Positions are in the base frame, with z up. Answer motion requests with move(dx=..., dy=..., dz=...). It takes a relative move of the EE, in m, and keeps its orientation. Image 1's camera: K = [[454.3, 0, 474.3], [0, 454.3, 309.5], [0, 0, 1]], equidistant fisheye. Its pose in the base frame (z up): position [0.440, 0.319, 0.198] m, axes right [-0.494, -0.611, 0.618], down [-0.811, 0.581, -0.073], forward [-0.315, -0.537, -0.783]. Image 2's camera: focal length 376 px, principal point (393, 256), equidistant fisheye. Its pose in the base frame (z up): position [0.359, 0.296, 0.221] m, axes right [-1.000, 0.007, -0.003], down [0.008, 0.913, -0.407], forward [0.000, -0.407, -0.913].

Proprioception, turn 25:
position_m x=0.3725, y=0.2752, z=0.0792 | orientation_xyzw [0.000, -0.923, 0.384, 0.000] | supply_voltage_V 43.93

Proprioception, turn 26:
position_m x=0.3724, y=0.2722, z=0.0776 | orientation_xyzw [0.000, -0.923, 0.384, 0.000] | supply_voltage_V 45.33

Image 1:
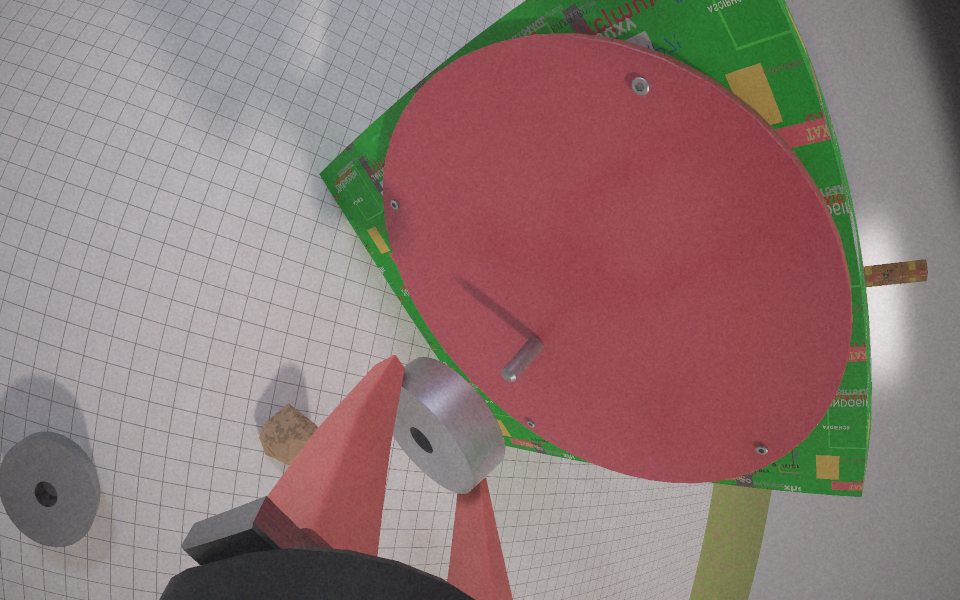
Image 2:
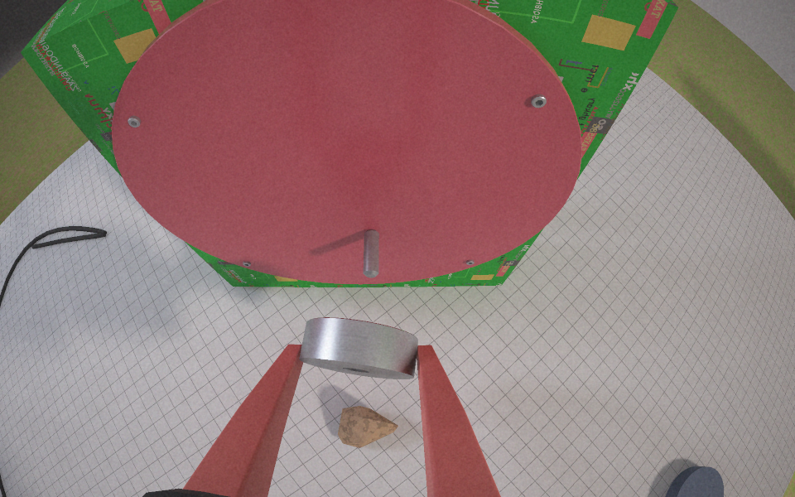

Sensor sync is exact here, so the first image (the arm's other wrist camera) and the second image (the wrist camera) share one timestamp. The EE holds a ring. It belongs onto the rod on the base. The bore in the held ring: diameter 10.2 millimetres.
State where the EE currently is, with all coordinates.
x=0.3724, y=0.2722, z=0.0776
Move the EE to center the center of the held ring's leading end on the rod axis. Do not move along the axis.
move(dx=-0.0033, dy=0.0000, dz=0.0038)
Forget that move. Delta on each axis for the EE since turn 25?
x=-0.0001, y=-0.0030, z=-0.0016
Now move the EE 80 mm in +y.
move(dx=0.0000, dy=0.0800, dz=0.0000)
